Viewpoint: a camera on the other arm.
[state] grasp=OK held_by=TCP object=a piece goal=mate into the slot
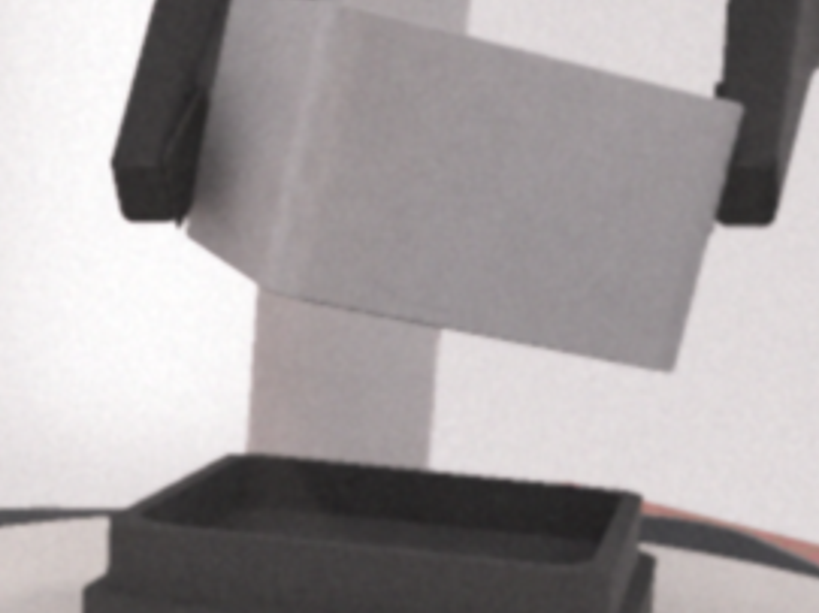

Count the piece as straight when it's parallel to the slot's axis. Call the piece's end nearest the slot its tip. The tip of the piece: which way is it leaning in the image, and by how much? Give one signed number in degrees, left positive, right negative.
9°
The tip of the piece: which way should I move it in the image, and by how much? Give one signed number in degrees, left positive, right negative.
-9°
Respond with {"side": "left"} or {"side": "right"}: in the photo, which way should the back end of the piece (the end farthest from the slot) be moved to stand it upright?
{"side": "left"}
